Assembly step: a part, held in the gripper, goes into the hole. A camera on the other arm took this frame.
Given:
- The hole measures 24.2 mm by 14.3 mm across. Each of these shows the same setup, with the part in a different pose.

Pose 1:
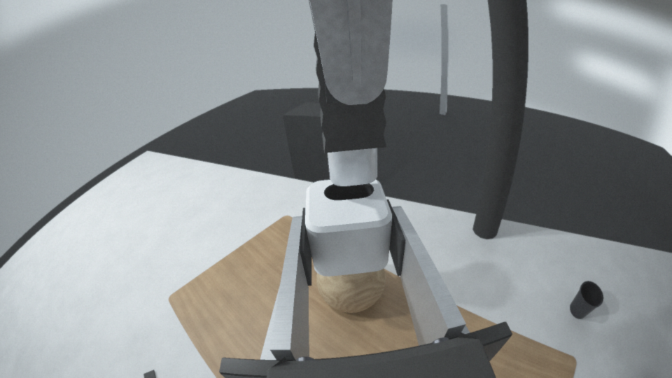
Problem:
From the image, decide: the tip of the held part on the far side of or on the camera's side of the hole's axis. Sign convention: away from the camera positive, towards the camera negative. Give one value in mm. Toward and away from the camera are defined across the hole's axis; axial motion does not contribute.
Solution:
1.2
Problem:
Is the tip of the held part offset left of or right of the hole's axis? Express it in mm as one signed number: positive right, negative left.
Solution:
2.8
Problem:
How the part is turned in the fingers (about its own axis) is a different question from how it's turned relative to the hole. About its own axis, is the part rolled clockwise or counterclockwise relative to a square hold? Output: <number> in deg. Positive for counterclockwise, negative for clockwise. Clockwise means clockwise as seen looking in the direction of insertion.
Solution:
0
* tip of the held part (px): [353, 178]
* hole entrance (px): [348, 190]
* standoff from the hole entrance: 6.1 mm

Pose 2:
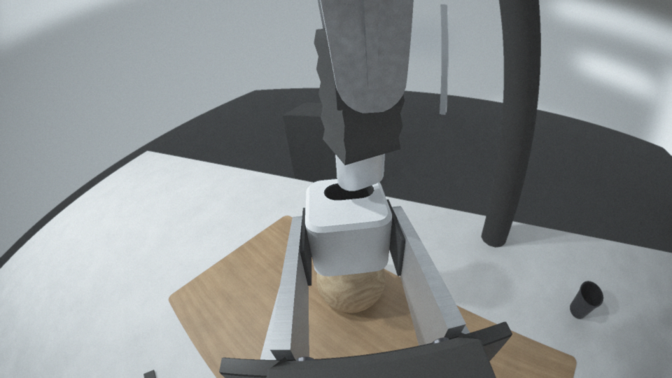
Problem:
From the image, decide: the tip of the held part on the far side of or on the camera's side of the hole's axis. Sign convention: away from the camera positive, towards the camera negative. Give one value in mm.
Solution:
-0.8
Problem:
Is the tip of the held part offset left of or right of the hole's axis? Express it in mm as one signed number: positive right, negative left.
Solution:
6.1
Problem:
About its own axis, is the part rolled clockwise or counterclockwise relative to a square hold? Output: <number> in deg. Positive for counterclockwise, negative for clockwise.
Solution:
19
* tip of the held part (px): [360, 179]
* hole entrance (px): [348, 190]
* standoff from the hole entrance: 6.8 mm

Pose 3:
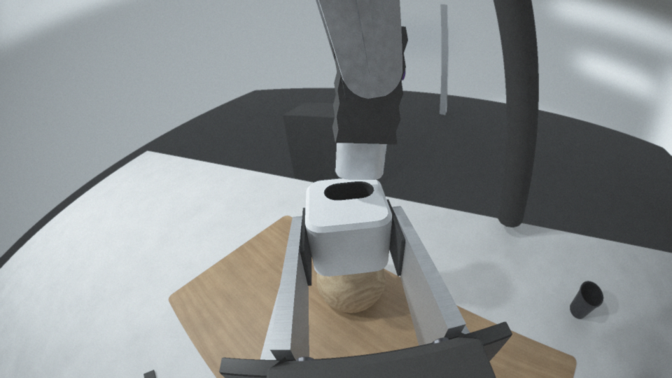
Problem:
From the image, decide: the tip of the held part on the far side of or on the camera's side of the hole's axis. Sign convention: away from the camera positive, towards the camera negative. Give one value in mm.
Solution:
1.8
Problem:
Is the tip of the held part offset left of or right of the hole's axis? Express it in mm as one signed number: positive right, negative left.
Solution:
5.6
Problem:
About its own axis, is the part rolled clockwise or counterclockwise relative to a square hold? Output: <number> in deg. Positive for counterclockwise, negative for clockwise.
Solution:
0
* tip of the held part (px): [359, 173]
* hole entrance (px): [348, 190]
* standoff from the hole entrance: 8.4 mm

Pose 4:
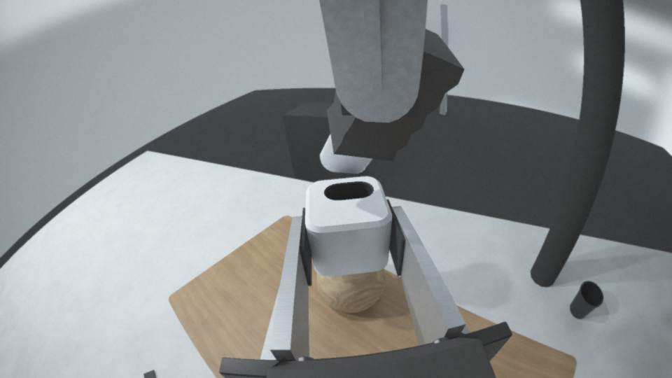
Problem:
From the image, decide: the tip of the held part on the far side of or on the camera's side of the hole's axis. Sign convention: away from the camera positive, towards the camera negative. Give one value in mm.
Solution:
2.0
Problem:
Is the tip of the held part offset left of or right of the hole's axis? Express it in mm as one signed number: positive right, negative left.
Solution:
-2.2
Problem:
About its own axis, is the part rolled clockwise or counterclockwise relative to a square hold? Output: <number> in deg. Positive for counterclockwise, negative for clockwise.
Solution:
31
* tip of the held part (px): [342, 161]
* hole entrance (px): [348, 190]
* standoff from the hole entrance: 15.6 mm

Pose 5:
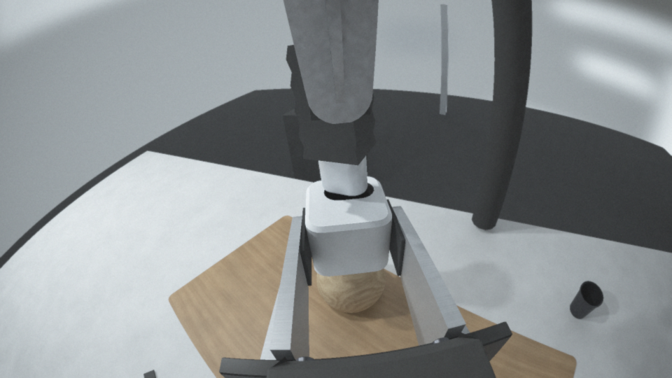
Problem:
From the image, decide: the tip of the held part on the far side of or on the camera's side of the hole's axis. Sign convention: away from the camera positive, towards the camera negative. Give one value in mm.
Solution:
-0.2
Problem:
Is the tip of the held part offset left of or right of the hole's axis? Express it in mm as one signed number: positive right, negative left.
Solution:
-2.0
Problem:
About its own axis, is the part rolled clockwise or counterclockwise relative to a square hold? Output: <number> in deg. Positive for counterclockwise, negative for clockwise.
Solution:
-29
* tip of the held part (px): [344, 186]
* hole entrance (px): [348, 190]
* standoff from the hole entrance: 2.4 mm

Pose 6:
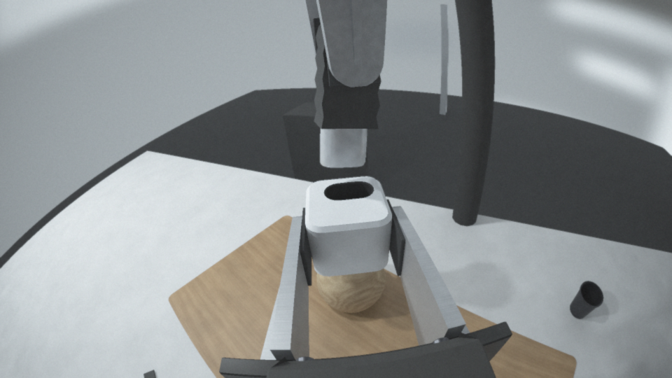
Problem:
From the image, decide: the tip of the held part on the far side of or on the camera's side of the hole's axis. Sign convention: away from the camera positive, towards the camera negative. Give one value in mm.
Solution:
9.2
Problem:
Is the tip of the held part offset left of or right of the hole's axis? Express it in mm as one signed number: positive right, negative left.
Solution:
-2.3
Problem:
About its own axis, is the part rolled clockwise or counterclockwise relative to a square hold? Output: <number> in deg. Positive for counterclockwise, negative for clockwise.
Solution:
-1
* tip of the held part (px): [342, 163]
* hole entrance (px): [348, 190]
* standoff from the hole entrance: 10.7 mm

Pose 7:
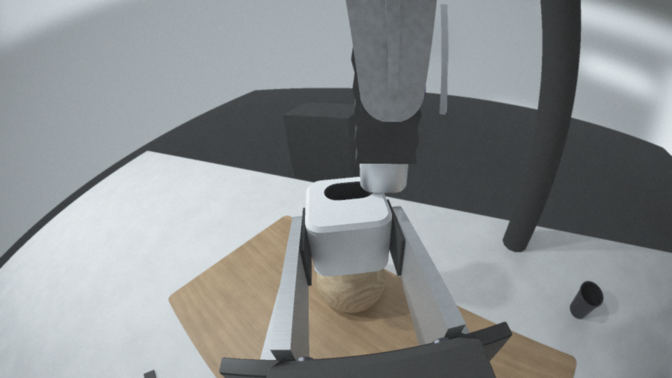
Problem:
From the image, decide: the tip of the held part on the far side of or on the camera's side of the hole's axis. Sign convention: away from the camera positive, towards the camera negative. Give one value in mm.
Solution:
2.9
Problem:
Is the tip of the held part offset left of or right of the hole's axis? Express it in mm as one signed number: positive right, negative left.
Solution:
17.5
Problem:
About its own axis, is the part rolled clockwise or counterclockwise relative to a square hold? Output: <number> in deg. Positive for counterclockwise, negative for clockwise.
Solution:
0
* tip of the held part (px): [383, 184]
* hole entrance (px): [348, 190]
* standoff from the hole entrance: 1.2 mm

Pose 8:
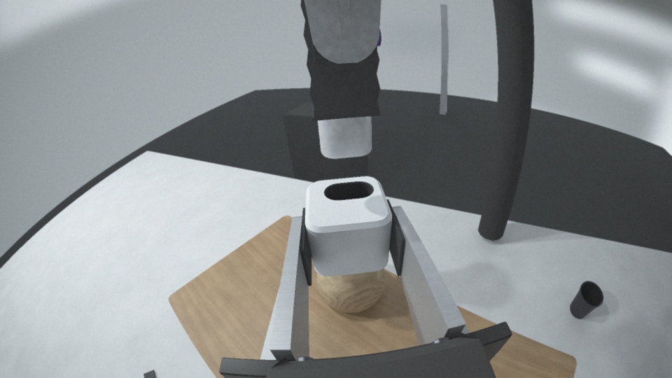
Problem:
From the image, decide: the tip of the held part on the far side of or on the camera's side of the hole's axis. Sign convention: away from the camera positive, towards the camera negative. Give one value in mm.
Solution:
0.0
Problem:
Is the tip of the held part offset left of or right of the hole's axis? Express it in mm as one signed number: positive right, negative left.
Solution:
0.0
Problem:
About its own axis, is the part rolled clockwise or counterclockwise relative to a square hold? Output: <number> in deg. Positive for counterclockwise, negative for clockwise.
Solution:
0
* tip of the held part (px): [346, 151]
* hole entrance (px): [348, 190]
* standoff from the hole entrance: 22.1 mm
